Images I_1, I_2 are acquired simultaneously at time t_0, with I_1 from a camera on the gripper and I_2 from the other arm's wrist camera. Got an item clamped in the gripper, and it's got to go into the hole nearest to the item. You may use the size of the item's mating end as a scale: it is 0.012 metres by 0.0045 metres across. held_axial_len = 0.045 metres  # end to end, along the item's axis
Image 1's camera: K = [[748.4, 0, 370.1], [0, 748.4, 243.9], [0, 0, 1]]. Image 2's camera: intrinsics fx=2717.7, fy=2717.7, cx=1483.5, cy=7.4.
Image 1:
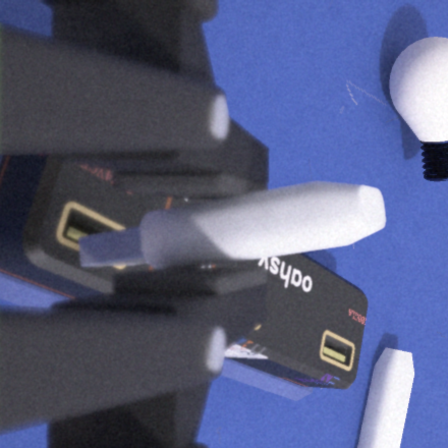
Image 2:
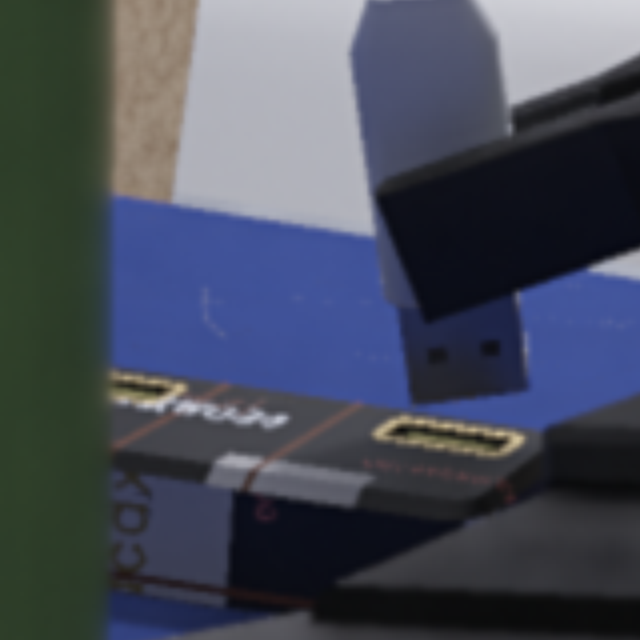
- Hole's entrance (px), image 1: [97, 236]
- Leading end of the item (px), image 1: [105, 251]
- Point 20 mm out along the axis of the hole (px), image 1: [186, 230]
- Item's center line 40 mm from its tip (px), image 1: [336, 213]
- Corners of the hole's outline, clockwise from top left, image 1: [70, 206], [130, 236], [122, 264], [60, 236]
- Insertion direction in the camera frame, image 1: [-0.86, 0.04, 0.51]
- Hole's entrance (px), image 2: [448, 437]
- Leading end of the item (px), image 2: [471, 391]
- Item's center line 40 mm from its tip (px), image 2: [424, 37]
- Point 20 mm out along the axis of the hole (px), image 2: [463, 255]
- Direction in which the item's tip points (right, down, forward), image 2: [0.01, 0.95, 0.30]
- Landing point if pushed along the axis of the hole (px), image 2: [468, 429]
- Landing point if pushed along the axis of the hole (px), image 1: [88, 252]
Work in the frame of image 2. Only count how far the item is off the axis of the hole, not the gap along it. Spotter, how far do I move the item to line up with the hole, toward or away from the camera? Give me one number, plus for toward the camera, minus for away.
+3 mm
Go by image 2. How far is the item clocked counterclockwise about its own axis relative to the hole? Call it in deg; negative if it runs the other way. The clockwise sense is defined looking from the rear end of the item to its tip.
+22
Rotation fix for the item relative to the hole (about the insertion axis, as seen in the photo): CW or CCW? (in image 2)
CW
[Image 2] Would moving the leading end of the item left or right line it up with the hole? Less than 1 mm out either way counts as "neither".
Left
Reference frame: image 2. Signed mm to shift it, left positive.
2 mm
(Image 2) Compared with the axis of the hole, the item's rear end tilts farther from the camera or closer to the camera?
Closer
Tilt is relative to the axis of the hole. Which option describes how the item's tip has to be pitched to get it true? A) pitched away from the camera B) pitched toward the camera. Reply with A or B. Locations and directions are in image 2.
B
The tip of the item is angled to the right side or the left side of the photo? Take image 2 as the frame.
It is angled to the right side.
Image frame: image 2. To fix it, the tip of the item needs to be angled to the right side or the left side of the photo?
It needs to be angled to the left side.
